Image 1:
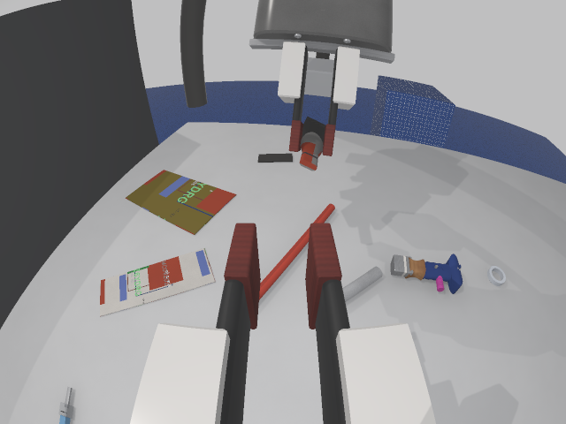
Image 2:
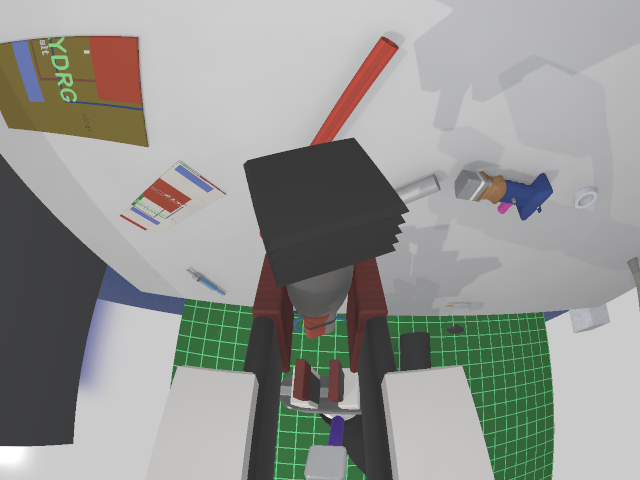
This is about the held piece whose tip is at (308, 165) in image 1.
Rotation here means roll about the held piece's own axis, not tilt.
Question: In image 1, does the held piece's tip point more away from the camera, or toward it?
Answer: toward
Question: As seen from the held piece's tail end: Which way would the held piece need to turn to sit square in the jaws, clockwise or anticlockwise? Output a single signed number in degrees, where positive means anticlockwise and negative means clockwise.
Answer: -20
